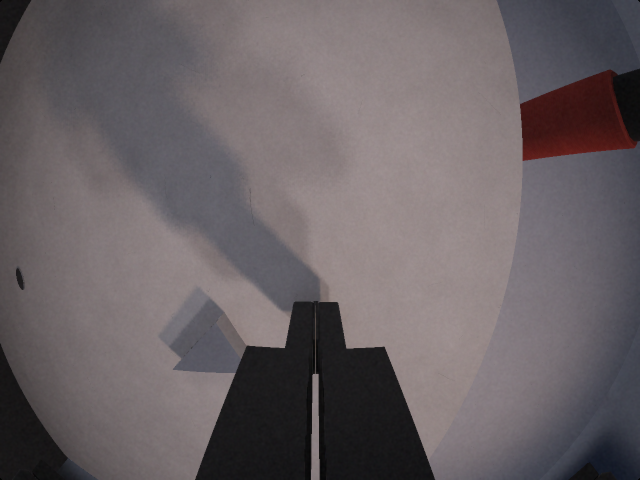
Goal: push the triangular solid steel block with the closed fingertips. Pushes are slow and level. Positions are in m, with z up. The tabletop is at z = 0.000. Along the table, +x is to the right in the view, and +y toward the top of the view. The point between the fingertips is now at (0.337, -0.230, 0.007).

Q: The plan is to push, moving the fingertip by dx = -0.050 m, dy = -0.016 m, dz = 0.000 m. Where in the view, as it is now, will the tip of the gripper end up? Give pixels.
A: (224, 339)

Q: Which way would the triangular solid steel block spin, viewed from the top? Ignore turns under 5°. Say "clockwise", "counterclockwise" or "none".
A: counterclockwise
